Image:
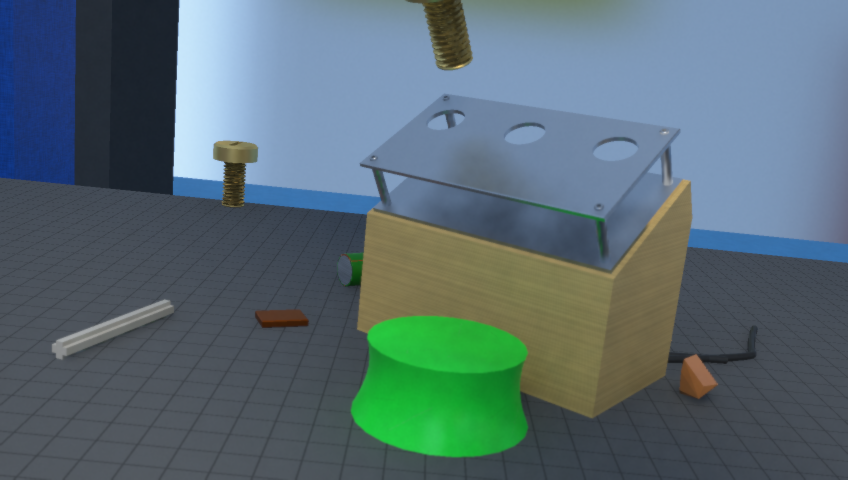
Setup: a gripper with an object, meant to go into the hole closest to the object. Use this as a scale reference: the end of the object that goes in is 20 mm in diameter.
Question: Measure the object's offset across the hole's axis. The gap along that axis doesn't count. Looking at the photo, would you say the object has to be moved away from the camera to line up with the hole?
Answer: No
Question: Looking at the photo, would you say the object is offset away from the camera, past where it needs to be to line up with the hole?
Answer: Yes
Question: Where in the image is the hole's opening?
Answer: (445, 119)
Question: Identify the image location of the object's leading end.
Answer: (454, 62)
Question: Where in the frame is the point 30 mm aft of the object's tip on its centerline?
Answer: (443, 7)
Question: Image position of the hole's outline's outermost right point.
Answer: (464, 115)
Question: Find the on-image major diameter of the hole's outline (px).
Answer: 39 px
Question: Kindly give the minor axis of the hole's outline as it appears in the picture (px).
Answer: 18 px
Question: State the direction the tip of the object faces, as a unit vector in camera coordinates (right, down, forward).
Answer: [0.21, 0.79, 0.57]
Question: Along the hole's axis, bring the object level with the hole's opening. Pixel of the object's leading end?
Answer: (465, 111)
